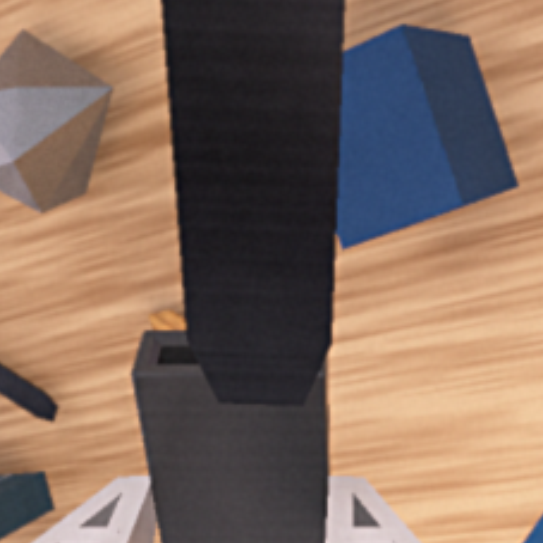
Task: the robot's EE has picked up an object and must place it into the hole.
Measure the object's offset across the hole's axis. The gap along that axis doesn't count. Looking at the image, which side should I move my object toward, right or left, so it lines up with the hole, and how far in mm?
Left, 2.6 mm

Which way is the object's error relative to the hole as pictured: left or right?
Right

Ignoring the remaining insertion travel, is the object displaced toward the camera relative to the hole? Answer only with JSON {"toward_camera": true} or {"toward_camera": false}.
{"toward_camera": true}

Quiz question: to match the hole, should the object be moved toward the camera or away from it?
Away from it

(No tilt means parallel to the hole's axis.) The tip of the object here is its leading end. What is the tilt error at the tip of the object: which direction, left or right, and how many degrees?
Left, 3°

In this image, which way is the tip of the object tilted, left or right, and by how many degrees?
Left, 3 degrees

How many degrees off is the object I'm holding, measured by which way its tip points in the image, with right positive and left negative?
-3°
